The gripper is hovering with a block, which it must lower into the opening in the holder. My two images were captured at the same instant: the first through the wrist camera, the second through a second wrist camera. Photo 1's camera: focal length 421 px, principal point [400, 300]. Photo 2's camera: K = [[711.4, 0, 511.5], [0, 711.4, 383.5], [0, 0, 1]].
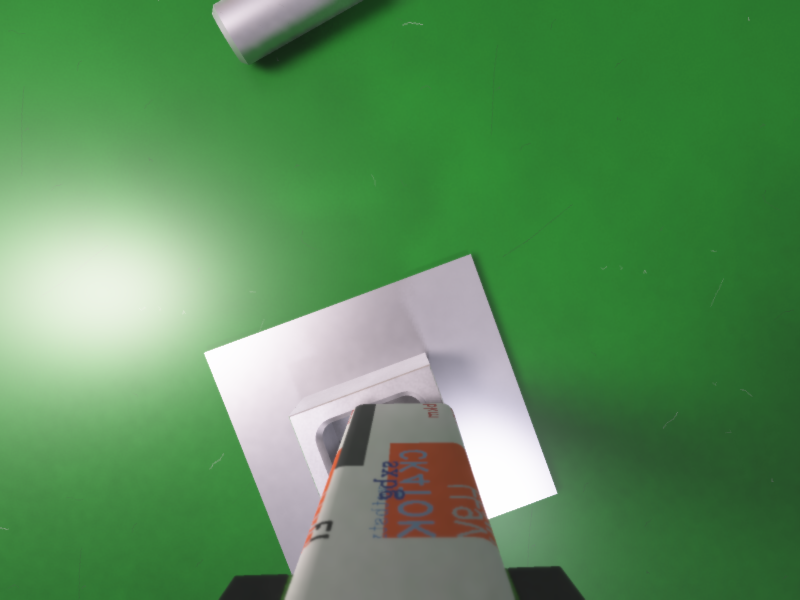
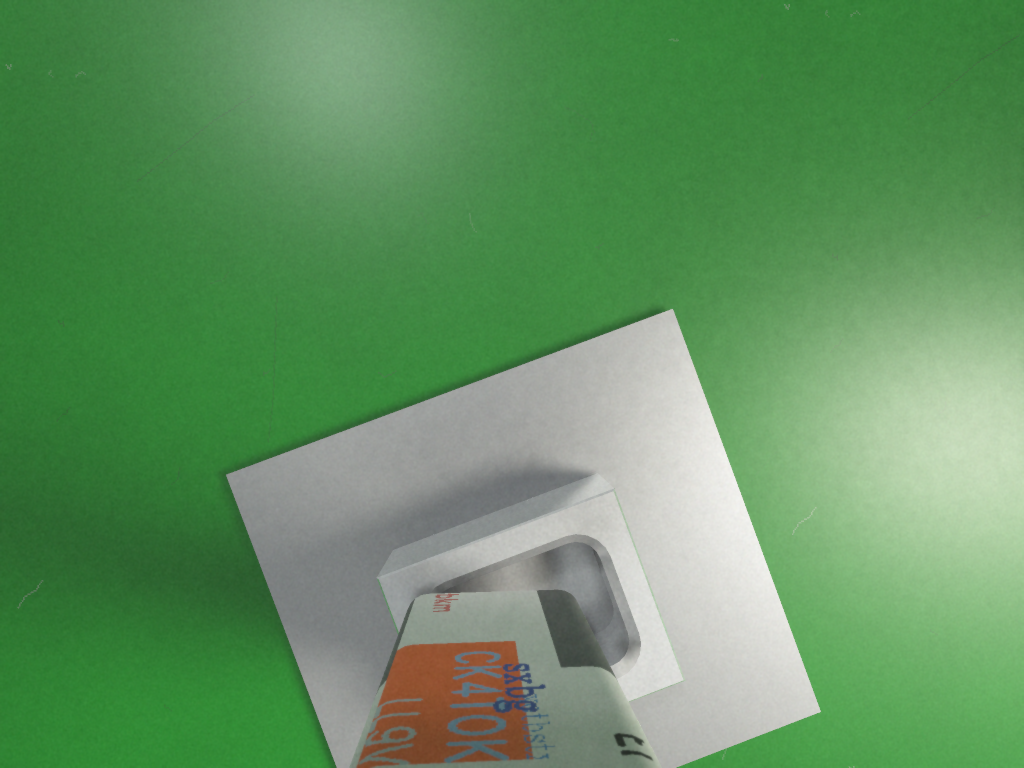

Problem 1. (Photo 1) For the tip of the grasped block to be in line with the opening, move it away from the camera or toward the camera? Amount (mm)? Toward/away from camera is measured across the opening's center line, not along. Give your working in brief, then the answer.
Photo 1: tip at [402, 439], opening at [380, 447]
Photo 2: tip at [494, 654], opening at [532, 630]
Let g be the gap along the axis, d the offset away from photo 1's camera, and s the offset to the right in photo 1
s ≈ 7.5 mm
In photo 1 it looks -3.2 mm out along the axis: 0.37 g + 0.93 d - 0.06 s = -3.2
In photo 2 it looks 3.3 mm out along the axis: 0.34 g - 0.93 d - 0.17 s = 3.3
Solving: g = 2.6 mm, d = -4.0 mm
So: Away, 4.0 mm
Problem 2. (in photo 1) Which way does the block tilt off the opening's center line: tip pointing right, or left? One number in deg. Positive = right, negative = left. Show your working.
Tip at [402, 439]
50 mm back along its center line: [401, 536]
If it were straight, that would be at [406, 526]
The difference has a component of 4.4 px left
At about 4.66 px/mm, that's 4.4 / 4.66 = 0.9 mm
Its back end leans asin(0.9 / 50) = 1° that way, so its tip points right
So: 1
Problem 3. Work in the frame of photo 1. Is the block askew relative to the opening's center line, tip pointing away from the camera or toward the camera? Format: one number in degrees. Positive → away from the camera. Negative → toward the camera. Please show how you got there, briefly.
If it were straight, the block would be seen about 21° from end-on
It's seen about 23° from end-on
Its back end leans 23 - 21 = 2° away from the camera, so its tip points toward the camera
So: -2
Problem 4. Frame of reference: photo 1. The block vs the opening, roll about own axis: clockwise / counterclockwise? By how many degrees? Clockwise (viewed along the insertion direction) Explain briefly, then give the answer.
Across its tip, its midline runs from [354, 439] to [451, 438]
Matched to the opening, that would run from [357, 455] to [449, 422]
So it's rolled about 19° clockwise
So: Clockwise, 19°
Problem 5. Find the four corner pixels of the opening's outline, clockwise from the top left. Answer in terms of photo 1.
[316, 429], [416, 392], [443, 465], [344, 501]
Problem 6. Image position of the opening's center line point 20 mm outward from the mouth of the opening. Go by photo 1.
[377, 474]
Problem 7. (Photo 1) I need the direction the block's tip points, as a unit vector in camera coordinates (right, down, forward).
[0.01, -0.09, 1.00]
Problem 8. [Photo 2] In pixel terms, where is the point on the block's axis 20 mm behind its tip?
[496, 694]
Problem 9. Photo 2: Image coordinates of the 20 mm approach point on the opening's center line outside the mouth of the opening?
[538, 671]
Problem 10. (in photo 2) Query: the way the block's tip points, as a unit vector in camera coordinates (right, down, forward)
[-0.04, 0.04, 1.00]
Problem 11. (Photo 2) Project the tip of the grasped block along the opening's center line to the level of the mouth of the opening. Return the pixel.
[494, 649]
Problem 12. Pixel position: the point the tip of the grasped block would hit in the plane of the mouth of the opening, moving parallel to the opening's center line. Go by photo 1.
[402, 436]
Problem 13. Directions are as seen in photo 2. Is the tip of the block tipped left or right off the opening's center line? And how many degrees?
Left, 1°
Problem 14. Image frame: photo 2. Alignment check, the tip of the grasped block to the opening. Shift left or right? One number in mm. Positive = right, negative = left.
7.8
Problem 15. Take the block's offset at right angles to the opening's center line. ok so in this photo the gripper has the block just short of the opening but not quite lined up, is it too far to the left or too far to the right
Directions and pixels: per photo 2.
too far to the left
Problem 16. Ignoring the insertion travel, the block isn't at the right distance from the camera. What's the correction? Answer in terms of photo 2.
Bring it closer to the camera.
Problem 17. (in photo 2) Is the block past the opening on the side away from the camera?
Yes
